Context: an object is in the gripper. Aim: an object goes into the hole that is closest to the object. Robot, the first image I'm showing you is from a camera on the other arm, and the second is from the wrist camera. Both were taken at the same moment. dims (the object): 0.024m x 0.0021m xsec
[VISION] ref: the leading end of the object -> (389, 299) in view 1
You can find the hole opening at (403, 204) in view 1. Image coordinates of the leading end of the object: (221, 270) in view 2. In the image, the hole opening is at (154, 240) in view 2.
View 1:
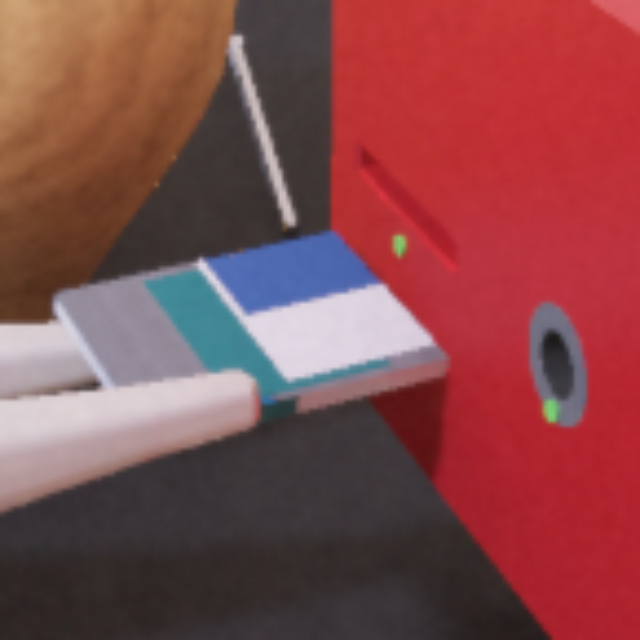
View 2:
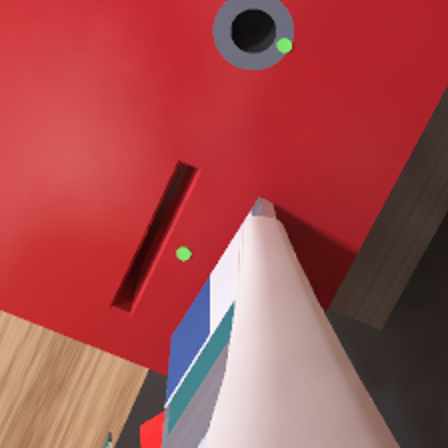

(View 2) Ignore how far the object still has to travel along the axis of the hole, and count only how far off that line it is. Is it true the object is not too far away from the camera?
No
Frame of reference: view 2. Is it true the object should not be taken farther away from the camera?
Yes
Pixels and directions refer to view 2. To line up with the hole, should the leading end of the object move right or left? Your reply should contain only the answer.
Left
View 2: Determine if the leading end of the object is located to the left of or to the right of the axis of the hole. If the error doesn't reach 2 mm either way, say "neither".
Right
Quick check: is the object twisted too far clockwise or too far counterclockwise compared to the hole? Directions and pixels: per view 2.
clockwise
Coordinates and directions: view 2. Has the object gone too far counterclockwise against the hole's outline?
No
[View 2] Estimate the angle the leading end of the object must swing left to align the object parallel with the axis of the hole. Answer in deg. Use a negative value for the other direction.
-2
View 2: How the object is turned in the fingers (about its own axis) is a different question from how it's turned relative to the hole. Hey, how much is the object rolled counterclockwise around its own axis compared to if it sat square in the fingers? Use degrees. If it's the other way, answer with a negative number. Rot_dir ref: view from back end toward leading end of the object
-21
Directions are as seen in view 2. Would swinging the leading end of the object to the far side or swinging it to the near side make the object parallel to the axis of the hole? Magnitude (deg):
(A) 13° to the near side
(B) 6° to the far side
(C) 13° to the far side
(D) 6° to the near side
D
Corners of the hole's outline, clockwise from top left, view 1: (357, 144), (454, 244), (453, 269), (356, 167)
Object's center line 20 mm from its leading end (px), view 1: (211, 342)
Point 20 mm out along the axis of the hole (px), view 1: (213, 234)
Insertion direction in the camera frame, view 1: [0.95, -0.15, 0.26]
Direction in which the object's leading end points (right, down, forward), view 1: [0.92, -0.19, 0.35]
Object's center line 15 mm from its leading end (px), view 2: (223, 326)
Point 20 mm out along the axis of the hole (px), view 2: (134, 328)
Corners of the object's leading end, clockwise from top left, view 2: (259, 195), (272, 202), (184, 343), (171, 336)
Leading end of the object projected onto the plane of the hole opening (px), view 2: (221, 264)
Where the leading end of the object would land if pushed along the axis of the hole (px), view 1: (402, 297)
